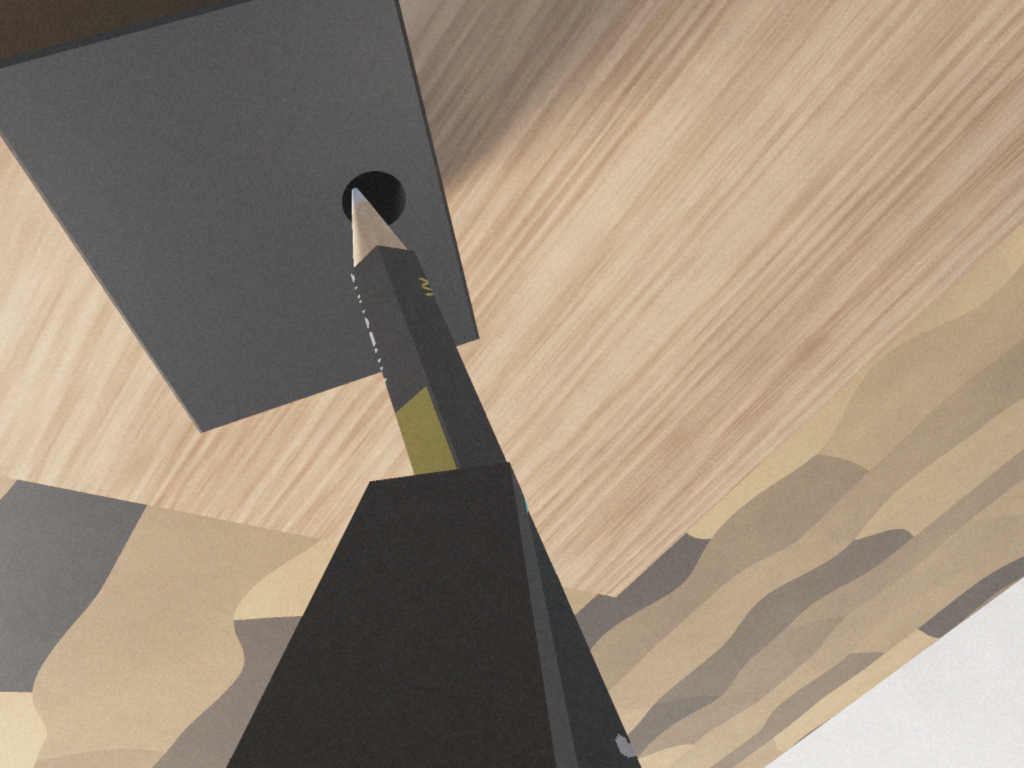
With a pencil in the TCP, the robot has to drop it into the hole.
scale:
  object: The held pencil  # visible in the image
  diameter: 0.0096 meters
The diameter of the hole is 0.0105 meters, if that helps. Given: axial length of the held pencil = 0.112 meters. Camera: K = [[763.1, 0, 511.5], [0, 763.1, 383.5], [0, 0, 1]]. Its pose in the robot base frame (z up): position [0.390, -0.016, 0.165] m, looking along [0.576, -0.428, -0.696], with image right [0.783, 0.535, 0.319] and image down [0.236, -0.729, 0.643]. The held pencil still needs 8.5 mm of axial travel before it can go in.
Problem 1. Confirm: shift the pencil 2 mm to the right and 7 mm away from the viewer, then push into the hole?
Yes. It's already straight, so go ahead.

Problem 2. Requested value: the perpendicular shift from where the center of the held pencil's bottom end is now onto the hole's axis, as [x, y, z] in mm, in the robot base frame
[6.9, -3.6, 0.0]

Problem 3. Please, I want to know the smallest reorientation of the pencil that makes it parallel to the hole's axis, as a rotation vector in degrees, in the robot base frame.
[0, 0, 0]

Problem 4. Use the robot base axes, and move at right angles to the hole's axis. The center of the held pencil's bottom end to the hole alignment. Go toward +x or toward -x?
+x

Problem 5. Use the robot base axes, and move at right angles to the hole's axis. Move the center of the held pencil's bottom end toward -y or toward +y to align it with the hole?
-y

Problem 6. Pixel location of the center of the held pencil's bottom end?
(355, 191)

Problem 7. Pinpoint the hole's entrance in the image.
(374, 201)

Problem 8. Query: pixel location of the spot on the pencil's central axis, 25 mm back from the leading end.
(390, 284)

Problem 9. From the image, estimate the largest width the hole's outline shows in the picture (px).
65

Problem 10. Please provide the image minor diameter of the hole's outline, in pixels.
58

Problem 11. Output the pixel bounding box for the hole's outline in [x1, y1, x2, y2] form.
[341, 171, 405, 229]

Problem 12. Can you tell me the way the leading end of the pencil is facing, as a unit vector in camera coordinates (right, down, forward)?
[-0.32, -0.64, 0.70]

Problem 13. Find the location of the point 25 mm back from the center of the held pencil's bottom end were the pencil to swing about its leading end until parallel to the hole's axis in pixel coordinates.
(390, 284)

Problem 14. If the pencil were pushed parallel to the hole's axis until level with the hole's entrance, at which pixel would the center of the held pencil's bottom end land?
(345, 165)

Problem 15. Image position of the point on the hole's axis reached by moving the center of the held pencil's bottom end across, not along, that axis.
(385, 227)
